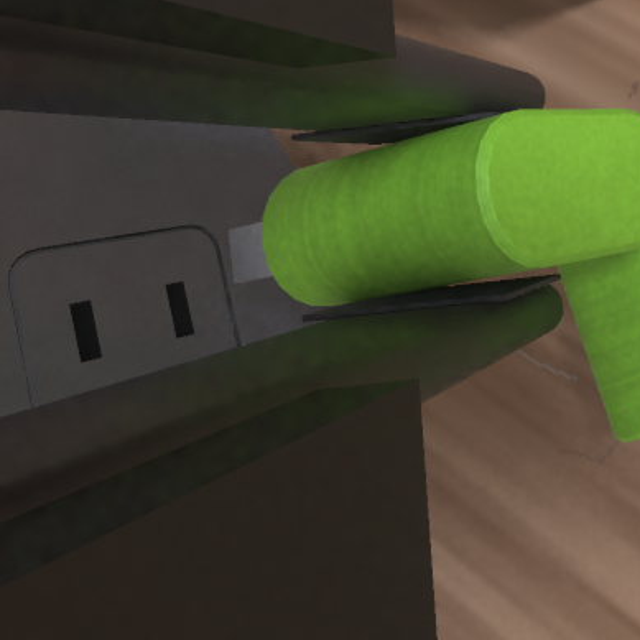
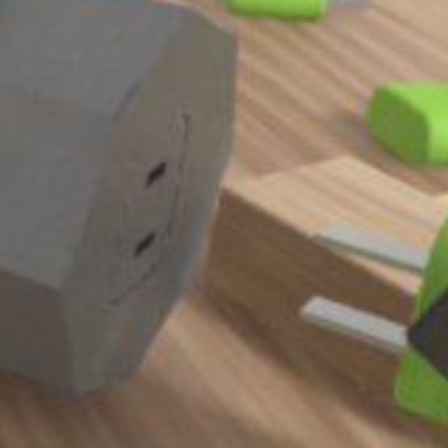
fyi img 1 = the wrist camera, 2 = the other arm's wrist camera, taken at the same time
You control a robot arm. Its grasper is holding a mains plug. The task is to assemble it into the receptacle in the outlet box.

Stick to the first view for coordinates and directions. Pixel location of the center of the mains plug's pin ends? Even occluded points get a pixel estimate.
(282, 250)
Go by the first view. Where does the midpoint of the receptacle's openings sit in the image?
(134, 319)
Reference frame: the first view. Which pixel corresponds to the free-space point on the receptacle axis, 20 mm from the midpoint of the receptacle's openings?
(233, 283)
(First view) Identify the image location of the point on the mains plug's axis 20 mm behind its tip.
(395, 224)
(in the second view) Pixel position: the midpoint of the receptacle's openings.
(150, 209)
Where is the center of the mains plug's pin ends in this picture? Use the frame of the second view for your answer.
(313, 269)
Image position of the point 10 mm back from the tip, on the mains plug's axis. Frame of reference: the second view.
(377, 290)
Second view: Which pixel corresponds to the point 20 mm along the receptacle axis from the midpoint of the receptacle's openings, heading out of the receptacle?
(269, 247)
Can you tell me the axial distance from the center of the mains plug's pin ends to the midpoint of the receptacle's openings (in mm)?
26.8
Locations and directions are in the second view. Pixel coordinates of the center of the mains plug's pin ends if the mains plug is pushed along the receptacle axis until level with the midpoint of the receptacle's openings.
(153, 217)
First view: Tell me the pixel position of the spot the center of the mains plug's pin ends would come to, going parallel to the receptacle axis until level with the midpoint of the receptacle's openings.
(148, 299)
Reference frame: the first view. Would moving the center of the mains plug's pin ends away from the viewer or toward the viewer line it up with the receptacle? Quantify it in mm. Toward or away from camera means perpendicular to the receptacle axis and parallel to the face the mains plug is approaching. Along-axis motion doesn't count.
2.6 mm toward
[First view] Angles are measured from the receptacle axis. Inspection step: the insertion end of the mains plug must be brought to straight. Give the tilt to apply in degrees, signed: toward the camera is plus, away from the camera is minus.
3.0°
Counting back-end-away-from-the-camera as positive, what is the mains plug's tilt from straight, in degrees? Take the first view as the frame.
-3.0 degrees
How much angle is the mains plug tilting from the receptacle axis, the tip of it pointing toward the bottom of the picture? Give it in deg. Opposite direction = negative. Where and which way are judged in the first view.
-5.2
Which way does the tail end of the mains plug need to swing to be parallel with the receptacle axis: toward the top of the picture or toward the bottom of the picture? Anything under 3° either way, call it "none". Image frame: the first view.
up
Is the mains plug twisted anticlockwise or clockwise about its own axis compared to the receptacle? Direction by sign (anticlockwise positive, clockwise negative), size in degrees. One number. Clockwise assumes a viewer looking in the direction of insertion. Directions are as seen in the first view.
-3.1
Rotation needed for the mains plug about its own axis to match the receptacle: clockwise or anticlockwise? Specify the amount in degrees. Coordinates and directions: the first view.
3.1° anticlockwise
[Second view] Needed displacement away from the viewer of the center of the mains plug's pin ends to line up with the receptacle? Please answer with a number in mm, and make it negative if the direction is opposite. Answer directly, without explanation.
-3.0
